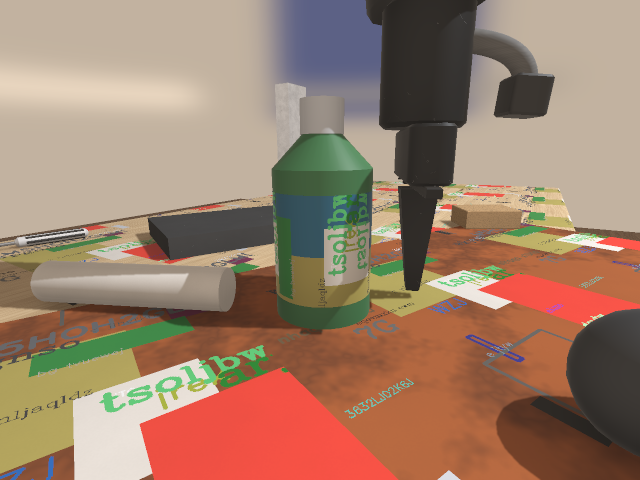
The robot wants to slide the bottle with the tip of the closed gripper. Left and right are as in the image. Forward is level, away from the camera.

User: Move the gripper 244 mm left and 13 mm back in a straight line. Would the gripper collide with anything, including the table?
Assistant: Yes.
